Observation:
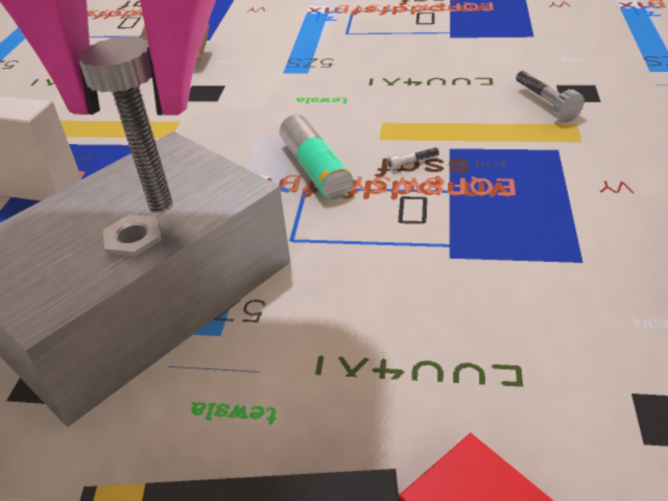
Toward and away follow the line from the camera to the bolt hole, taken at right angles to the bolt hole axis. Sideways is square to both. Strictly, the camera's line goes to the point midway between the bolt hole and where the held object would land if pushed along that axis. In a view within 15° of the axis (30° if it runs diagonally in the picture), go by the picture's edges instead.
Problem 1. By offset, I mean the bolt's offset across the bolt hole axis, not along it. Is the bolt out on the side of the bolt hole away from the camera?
Yes
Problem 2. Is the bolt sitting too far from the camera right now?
Yes
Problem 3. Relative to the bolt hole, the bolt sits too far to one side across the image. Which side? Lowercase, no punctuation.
right
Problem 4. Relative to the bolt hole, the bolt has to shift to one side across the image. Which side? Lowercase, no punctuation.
left
